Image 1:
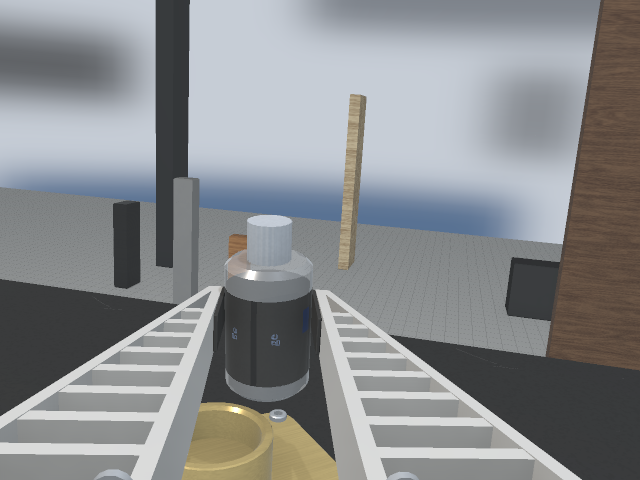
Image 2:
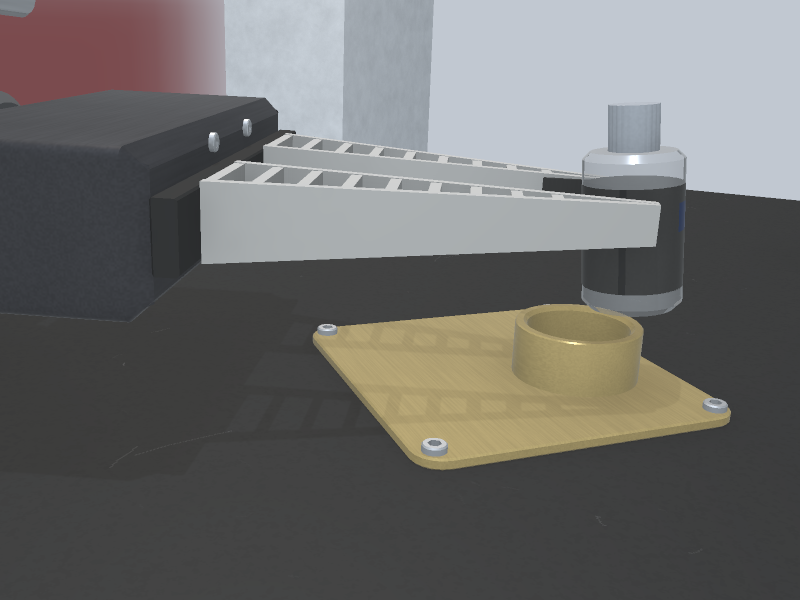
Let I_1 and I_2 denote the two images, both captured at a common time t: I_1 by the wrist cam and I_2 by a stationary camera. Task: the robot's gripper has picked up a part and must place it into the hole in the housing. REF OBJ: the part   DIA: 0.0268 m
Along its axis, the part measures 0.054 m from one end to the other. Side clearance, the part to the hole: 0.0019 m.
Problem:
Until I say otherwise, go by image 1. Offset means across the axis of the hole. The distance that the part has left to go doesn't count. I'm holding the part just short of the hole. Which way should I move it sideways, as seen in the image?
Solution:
Left.
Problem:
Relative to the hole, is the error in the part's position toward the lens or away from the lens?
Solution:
Away from the lens
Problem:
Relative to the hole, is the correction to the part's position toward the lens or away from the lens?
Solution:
Toward the lens
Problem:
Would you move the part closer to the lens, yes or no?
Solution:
Yes
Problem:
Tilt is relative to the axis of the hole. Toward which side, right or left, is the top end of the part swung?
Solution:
left
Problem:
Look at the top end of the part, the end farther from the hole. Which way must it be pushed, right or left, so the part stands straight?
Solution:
Right
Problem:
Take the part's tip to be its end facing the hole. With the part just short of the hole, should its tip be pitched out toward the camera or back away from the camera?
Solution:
Out toward the camera
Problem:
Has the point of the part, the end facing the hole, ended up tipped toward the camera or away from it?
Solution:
Away from it
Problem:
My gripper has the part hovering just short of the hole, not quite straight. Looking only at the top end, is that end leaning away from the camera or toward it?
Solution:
Toward the camera.
